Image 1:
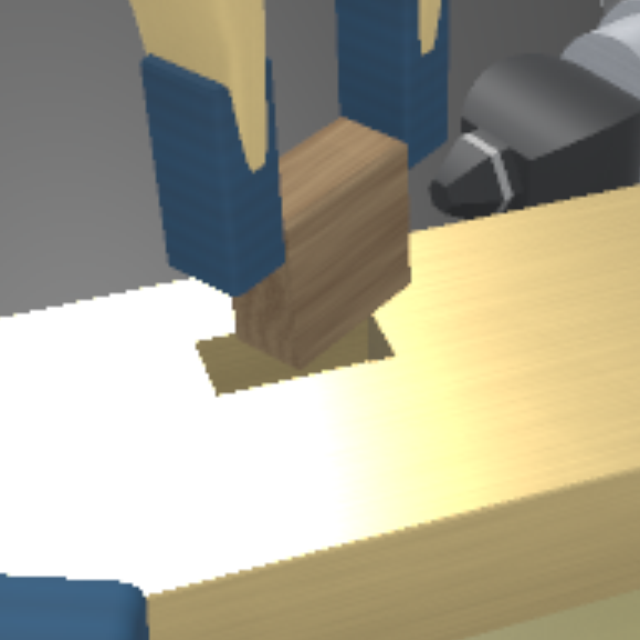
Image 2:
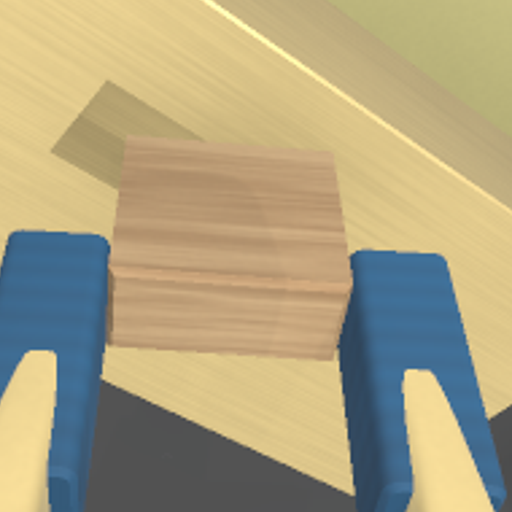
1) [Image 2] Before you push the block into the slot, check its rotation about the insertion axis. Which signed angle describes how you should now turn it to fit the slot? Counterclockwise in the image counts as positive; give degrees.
-32°
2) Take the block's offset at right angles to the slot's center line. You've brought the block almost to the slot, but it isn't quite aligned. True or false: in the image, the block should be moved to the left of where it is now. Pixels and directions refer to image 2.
True
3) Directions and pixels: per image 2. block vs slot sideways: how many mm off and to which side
6 mm, right
